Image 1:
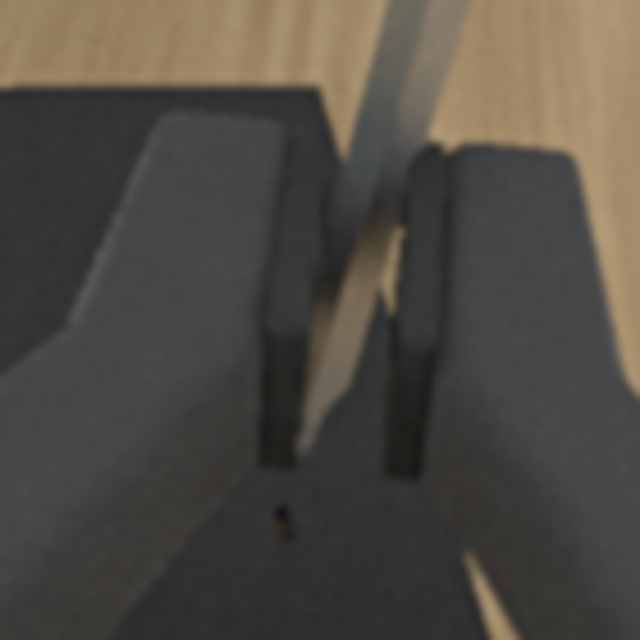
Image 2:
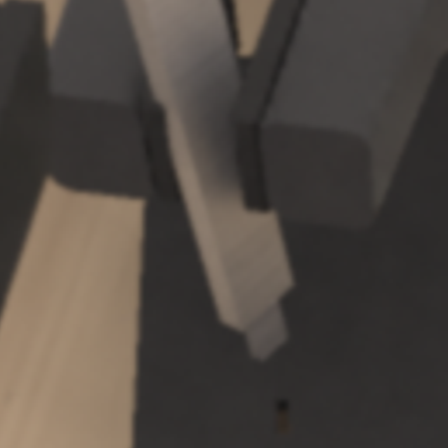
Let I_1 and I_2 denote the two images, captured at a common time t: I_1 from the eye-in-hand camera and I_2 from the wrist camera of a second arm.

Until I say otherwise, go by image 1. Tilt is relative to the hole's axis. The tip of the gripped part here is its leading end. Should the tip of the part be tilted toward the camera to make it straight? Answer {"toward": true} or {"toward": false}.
{"toward": true}
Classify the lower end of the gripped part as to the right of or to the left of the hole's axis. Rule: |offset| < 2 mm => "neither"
neither
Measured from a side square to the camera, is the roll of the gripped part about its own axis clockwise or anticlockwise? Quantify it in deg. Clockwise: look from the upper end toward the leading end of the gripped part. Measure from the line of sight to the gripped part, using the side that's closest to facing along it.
Unclear from this view: somewhere between 33 degrees clockwise and 0 degrees. A closer look or another angle would help.
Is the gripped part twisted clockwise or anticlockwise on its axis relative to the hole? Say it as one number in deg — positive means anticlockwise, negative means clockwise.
-42
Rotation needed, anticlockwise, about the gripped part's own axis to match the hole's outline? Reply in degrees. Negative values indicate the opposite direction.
42
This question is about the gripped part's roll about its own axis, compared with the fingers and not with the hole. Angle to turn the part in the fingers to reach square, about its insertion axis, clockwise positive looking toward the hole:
-28°
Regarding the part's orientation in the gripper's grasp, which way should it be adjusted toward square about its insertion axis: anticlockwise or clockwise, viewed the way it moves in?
Anticlockwise
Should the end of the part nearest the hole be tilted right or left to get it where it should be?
right
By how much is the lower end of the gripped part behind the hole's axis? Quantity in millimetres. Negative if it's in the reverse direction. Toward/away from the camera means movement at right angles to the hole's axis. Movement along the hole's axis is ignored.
-1
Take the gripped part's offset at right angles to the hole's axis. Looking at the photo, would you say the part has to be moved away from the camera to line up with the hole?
Yes
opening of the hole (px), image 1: (284,523)
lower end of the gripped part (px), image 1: (296,450)
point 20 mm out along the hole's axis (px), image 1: (303,343)
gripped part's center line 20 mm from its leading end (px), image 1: (347,281)
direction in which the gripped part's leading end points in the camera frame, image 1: [-0.25, 0.65, 0.71]
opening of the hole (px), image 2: (282,416)
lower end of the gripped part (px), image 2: (270,347)
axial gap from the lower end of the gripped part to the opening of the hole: 10 mm
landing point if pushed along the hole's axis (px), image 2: (281,405)
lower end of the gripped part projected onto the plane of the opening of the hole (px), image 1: (286,535)
